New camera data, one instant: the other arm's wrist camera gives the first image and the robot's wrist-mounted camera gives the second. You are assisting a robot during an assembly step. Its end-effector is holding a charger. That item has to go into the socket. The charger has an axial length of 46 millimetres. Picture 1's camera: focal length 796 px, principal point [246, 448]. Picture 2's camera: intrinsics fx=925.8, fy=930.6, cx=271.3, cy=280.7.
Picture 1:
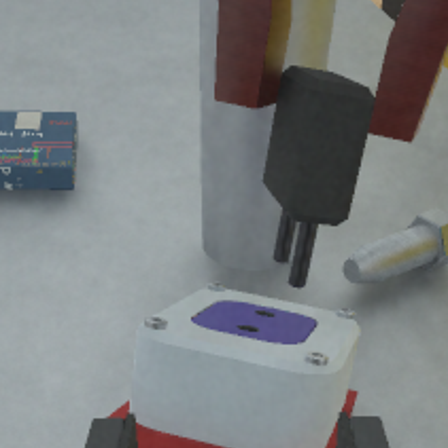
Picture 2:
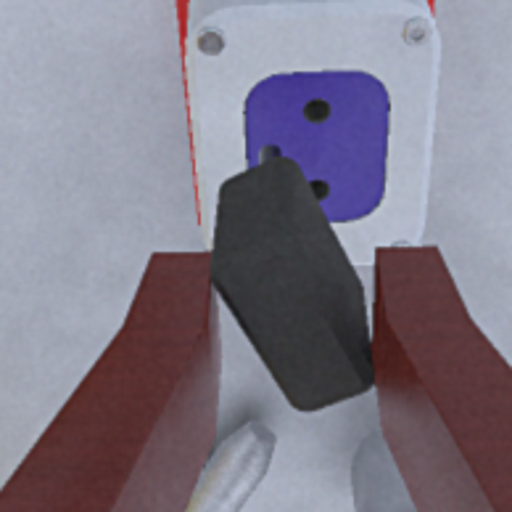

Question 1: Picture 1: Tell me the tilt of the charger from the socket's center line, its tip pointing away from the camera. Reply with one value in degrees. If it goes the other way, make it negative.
6

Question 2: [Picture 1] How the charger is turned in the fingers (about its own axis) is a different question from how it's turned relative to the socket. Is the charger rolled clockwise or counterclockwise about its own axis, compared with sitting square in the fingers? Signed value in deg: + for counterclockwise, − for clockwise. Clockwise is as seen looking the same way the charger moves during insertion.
25

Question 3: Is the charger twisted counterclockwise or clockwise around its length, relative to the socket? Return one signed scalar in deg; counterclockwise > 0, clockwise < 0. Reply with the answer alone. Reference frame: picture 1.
25
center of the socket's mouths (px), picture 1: [257, 320]
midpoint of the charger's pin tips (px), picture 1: [288, 272]
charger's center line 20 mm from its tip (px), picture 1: [304, 192]
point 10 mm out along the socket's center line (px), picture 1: [263, 282]
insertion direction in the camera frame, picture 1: [-0.15, 0.91, 0.39]
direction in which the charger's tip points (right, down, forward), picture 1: [-0.17, 0.86, 0.49]
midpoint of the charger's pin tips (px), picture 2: [292, 193]
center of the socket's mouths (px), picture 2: [316, 152]
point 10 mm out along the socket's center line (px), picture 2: [320, 179]
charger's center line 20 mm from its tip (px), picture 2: [293, 247]
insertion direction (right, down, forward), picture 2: [-0.04, -0.64, 0.77]
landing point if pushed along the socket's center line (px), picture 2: [288, 155]
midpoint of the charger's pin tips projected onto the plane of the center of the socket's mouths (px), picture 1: [278, 324]

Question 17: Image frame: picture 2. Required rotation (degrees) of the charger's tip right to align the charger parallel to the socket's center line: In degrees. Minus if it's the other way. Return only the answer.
-2

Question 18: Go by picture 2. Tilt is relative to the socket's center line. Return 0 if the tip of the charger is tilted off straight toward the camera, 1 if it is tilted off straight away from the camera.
1

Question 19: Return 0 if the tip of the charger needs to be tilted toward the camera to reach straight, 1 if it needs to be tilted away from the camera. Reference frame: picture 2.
0

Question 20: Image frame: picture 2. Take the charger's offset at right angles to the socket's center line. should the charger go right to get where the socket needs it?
yes

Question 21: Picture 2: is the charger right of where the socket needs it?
no
